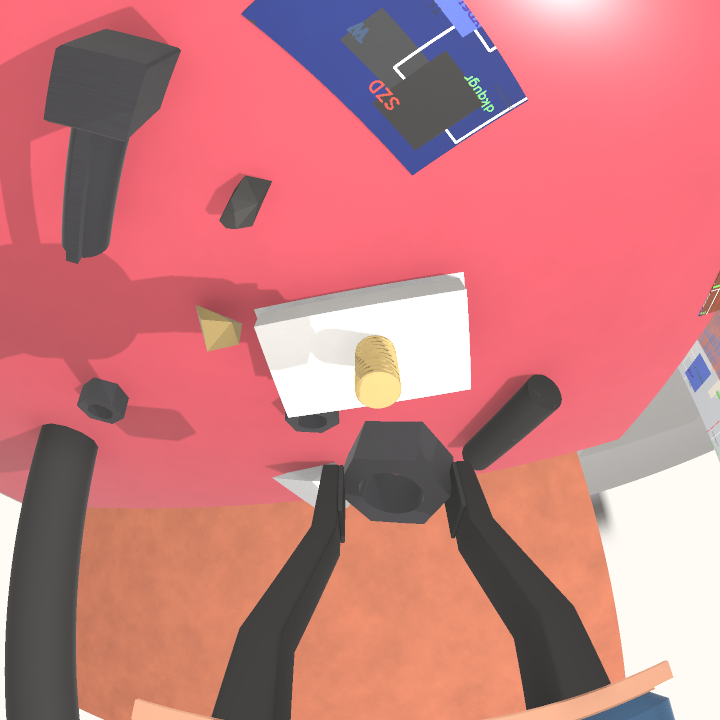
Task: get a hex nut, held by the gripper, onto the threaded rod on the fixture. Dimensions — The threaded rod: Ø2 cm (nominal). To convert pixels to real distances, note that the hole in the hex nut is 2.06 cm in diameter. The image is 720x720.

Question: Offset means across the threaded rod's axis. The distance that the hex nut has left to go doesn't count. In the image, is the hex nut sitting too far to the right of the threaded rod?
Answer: Yes
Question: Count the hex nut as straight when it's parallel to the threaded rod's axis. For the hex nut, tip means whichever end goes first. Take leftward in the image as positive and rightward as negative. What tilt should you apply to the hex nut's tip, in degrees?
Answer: 14°
